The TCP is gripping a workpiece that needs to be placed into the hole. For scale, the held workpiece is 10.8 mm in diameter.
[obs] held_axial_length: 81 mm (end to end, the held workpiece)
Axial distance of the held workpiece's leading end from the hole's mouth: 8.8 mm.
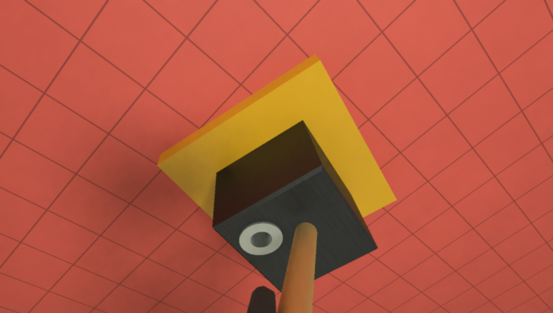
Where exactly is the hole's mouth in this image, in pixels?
(261, 239)
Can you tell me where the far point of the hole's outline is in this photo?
(262, 247)
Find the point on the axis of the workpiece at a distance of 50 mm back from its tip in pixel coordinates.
(297, 295)
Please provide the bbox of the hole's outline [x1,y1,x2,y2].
[250, 231, 272, 247]
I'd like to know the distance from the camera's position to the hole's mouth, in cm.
17.6 cm
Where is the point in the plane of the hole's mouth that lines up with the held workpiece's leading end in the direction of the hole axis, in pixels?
(302, 220)
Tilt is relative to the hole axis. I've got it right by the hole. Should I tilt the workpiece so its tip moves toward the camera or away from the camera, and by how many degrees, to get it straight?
Tip toward the camera, 22°
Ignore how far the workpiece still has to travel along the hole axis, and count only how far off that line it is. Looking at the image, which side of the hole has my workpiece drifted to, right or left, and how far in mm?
Right, 23 mm
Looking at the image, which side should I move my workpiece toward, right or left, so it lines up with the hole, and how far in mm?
Left, 23 mm
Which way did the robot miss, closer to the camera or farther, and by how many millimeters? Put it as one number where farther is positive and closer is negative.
-8 mm
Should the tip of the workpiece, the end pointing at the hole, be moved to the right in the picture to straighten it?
No
